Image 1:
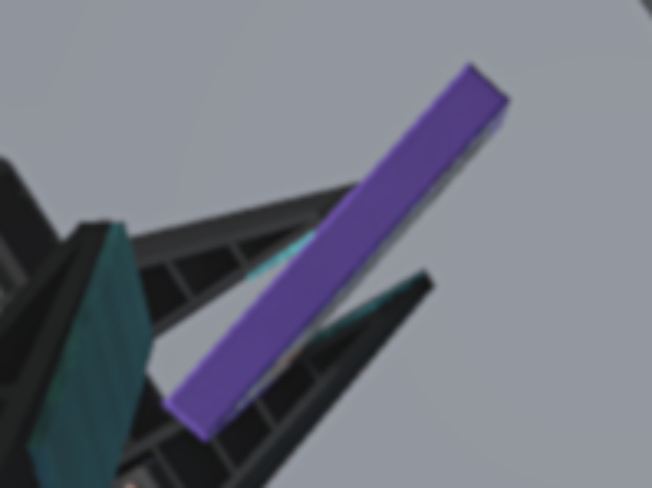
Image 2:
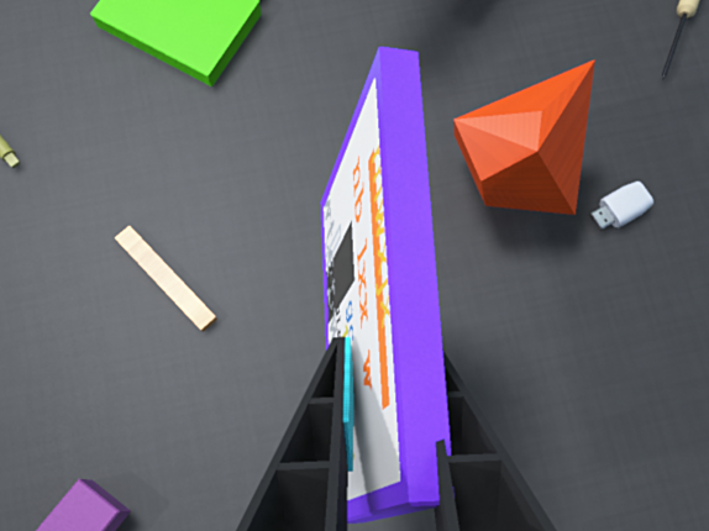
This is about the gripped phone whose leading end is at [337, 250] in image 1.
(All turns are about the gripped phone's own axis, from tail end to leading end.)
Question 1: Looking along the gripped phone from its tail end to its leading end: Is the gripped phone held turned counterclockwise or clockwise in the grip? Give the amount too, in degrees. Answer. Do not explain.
clockwise, 16 degrees

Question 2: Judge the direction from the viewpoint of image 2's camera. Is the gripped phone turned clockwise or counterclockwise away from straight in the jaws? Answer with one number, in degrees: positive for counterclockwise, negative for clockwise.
-16

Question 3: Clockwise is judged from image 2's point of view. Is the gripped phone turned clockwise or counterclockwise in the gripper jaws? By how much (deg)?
clockwise, 16 degrees
